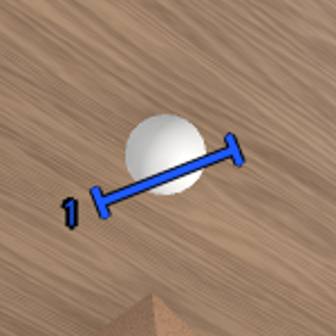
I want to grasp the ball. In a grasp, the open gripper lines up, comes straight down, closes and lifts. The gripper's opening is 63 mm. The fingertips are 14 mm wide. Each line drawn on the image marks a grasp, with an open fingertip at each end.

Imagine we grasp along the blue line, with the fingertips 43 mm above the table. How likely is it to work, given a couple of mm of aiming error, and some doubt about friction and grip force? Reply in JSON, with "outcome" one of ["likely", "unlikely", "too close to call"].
{"outcome": "unlikely"}
